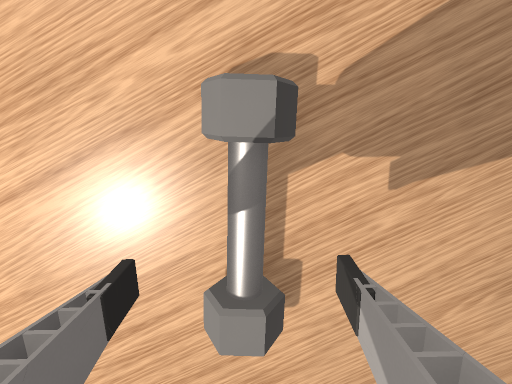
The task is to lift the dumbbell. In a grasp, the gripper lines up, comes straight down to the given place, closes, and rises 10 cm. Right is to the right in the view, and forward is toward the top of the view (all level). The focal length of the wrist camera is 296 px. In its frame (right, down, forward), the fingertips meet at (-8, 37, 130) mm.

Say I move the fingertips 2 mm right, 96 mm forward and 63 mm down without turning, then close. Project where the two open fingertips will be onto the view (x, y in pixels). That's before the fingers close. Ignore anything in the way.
(168, 68) and (321, 64)

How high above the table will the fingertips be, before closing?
22 mm

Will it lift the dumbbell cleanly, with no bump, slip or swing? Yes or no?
No
